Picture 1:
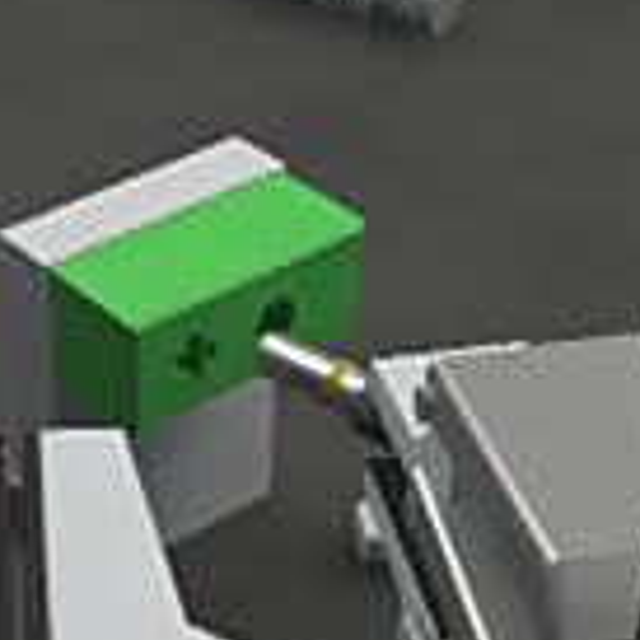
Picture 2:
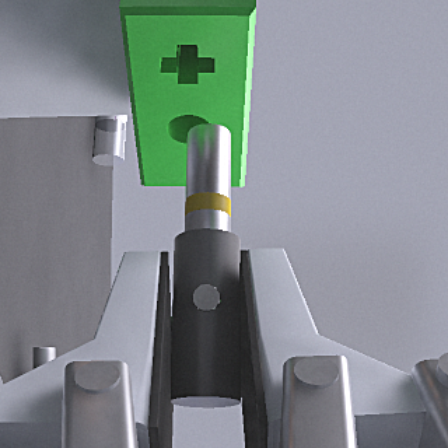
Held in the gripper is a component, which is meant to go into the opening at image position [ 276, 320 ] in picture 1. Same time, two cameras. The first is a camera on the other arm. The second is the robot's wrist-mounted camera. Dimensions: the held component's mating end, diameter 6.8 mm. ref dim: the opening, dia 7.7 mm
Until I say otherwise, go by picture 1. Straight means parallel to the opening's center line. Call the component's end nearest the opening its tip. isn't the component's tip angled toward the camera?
yes
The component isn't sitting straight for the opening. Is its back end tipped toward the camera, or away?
Away
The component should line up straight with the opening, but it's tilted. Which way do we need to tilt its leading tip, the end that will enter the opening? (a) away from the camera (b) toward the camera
a
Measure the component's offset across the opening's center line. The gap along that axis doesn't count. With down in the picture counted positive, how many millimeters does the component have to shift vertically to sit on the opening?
-4.5 mm
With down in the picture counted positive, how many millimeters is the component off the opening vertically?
4.5 mm
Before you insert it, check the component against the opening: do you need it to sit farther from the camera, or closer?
Farther
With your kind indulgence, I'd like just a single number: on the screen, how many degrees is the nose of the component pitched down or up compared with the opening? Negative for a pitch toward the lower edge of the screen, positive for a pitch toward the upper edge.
-8°
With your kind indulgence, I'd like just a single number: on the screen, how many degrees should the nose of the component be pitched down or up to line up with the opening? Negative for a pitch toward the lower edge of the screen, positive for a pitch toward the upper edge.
+8°
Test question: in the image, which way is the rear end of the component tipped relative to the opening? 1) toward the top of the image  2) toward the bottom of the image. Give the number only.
1
